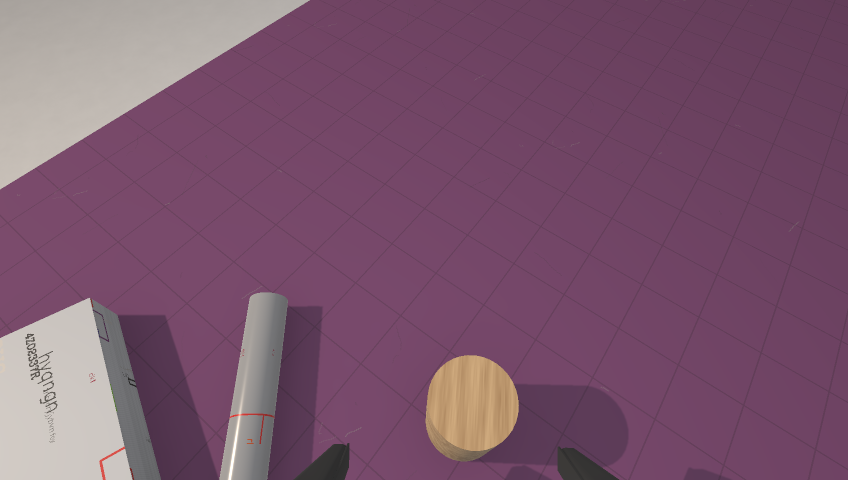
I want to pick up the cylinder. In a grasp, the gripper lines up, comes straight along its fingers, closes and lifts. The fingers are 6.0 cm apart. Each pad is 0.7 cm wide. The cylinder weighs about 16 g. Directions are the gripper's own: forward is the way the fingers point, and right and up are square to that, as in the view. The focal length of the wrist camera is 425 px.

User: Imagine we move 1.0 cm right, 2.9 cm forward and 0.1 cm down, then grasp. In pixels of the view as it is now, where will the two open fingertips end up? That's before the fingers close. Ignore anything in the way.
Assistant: [390, 418] and [558, 421]

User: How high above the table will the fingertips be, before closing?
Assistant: 2.0 cm

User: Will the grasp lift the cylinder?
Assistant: Yes
